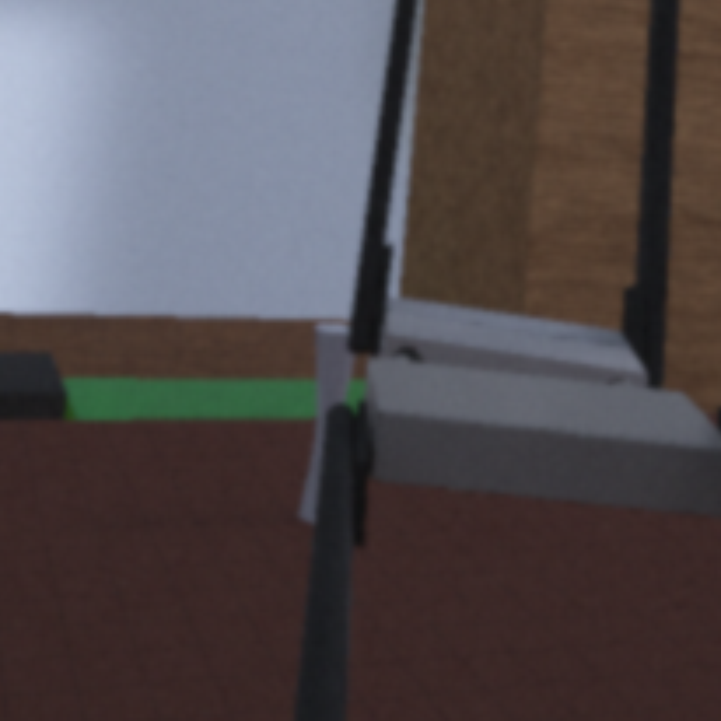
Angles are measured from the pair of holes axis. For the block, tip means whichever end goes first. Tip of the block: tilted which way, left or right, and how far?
3.9° to the left
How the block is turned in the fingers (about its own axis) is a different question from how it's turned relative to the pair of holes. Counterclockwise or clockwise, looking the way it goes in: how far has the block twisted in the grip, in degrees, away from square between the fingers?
clockwise, 6.7 degrees
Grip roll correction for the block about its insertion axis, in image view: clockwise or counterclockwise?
counterclockwise
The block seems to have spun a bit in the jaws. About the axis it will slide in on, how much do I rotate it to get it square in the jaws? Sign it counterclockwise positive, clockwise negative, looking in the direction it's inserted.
6.7°
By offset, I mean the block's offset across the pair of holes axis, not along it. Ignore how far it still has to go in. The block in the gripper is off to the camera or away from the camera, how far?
To the camera, 3.9 mm.
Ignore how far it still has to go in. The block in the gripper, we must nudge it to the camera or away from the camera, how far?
Away from the camera, 3.9 mm.
